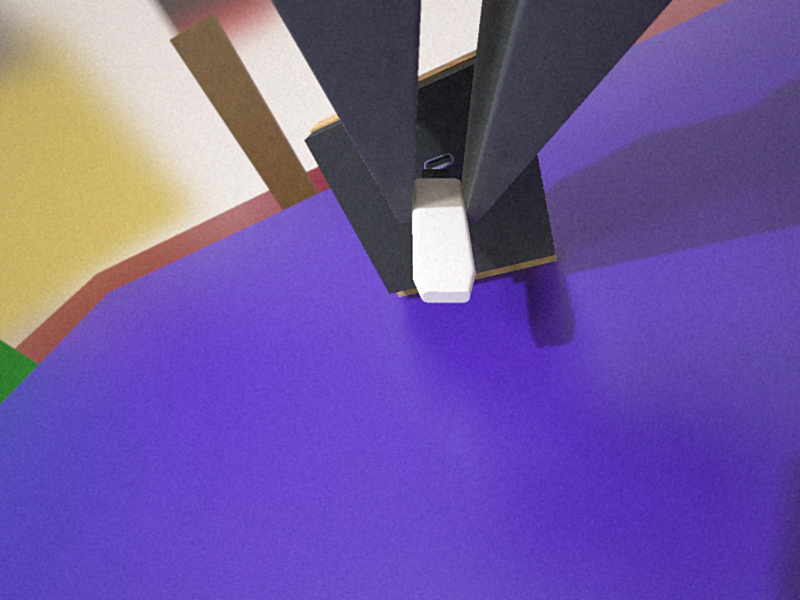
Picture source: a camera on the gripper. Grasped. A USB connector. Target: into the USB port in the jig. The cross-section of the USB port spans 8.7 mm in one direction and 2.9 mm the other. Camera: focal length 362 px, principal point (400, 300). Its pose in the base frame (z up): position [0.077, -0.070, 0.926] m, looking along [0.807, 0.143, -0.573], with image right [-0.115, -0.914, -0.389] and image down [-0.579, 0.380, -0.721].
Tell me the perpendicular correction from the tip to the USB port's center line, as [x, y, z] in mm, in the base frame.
[-0.2, -0.8, 0.4]
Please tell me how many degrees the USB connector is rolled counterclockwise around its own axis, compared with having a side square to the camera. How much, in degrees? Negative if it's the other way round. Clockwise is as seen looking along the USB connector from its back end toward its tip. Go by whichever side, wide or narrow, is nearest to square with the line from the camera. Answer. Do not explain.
-8.6
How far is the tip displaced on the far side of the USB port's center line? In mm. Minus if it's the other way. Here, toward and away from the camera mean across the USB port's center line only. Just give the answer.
1
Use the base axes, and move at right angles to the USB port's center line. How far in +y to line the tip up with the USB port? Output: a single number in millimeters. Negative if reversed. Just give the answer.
-1
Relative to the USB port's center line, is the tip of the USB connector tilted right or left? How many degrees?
Left, 8.2 degrees
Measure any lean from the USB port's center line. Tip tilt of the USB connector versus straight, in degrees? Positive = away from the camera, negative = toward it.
-9.7°
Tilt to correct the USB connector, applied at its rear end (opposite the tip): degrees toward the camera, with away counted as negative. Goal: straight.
9.7°
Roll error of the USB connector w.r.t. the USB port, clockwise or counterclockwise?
Clockwise
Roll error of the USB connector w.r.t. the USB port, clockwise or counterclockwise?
Clockwise
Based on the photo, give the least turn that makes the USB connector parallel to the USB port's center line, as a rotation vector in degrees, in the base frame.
[3, 12, -3]
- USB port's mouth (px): (438, 162)
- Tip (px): (435, 172)
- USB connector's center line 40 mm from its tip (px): (443, 270)
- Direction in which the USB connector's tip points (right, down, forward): [0.01, -0.79, 0.61]
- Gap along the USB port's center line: 6 mm
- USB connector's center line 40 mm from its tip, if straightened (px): (422, 244)
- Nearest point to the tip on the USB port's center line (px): (437, 169)
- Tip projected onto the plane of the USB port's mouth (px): (436, 164)
